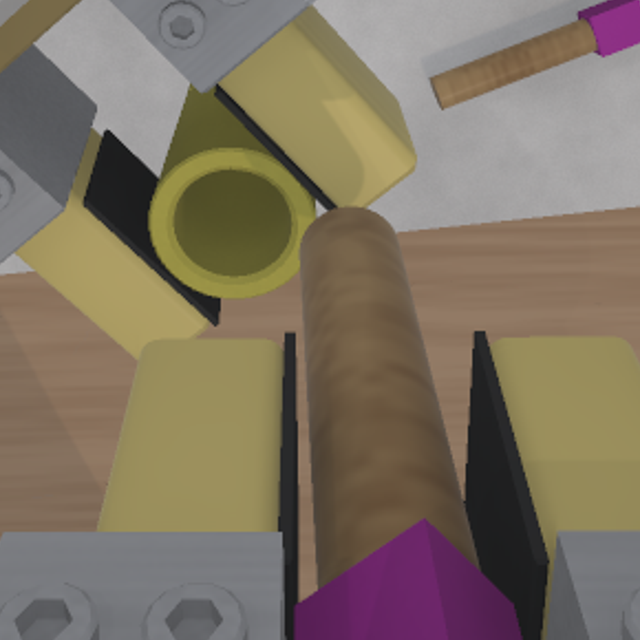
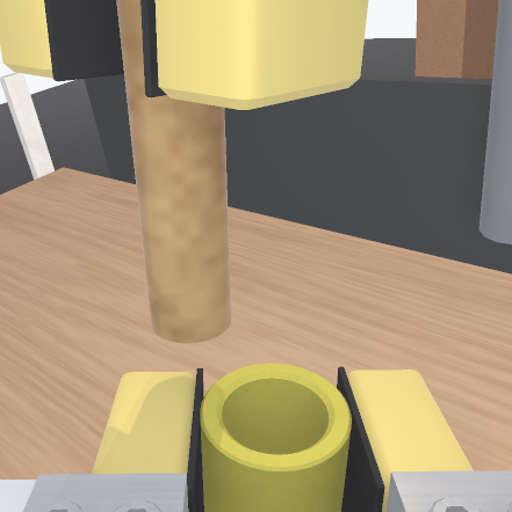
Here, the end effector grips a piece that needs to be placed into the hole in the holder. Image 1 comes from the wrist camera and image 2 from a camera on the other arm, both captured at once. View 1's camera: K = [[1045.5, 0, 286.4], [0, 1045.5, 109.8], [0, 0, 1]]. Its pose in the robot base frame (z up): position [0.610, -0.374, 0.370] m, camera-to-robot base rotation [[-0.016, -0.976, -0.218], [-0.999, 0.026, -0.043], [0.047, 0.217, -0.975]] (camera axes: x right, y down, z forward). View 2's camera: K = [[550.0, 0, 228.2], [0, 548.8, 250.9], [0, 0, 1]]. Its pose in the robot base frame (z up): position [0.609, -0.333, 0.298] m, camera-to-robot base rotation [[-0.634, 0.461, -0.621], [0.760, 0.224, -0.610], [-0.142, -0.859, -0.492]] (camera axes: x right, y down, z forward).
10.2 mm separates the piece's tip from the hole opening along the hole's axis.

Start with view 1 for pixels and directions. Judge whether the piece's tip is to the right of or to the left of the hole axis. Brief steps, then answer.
Tip at (349, 251), hole at (232, 226)
Gap along the axis ≈ 10.2 mm
Pushed straight in, it lands at (346, 216)
Its miss has a component of 113.8 px to the right
Scale that way ≈ 7.46 px/mm
Offset = 113.8 / 7.46 = 15.3 mm
Answer: right

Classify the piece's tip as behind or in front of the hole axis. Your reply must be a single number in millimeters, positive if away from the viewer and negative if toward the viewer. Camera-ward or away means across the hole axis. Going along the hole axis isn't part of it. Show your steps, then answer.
View 1: tip at (349, 251), hole at (232, 226)
View 2: tip at (191, 320), hole at (275, 409)
Let g be the gap along the axis, d the offset away from view 1's camera, and s the offset to the right in view 1
s ≈ 15.3 mm
In view 1 it looks 1.0 mm out along the axis: 0.45 g + 0.89 d - 0.11 s = 1.0
In view 2 it looks 12.6 mm out along the axis: 0.74 g + 0.54 d + 0.4 s = 12.6
Solving: g = 10.4 mm, d = -2.2 mm
Answer: -2.2

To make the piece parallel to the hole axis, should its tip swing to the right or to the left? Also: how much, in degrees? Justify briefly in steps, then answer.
Tip at (349, 251)
50 mm back along its center line: (394, 548)
If it were straight, that would be at (374, 545)
The difference has a component of 19.8 px to the right
At about 12.58 px/mm, that's 19.8 / 12.58 = 1.6 mm
Its rear end leans asin(1.6 / 50) = 2° that way, so its tip points to the left
Answer: 2 degrees right
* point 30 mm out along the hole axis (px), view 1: (213, 350)
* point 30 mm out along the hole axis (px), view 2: (281, 226)
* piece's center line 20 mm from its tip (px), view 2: (183, 199)
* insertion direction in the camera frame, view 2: [0.01, 0.89, 0.45]
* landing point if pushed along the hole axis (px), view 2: (193, 372)

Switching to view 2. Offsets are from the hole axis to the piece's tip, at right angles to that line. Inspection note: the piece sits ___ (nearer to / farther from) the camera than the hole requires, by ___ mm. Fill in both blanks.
Farther from, 8.7 mm

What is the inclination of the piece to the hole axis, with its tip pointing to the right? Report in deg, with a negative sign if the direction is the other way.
+1
